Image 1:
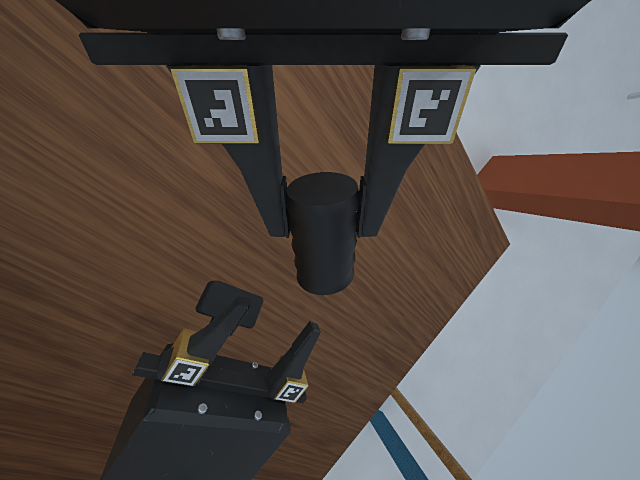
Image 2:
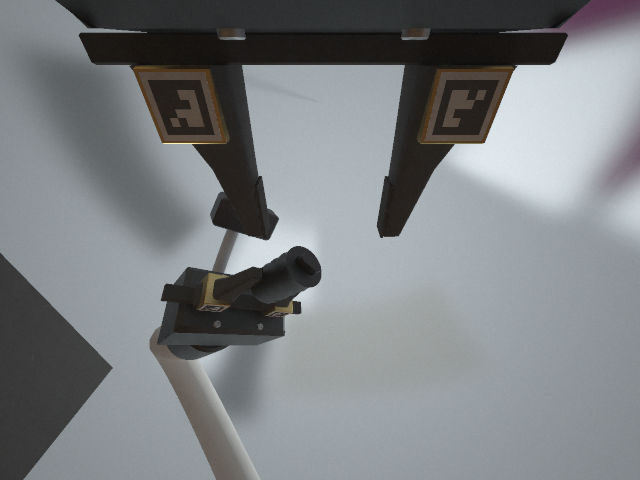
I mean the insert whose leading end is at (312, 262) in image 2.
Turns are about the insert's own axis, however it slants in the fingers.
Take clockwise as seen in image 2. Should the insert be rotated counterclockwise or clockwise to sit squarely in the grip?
counterclockwise

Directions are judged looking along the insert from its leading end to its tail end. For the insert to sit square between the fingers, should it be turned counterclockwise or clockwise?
counterclockwise

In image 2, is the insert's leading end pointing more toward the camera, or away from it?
toward
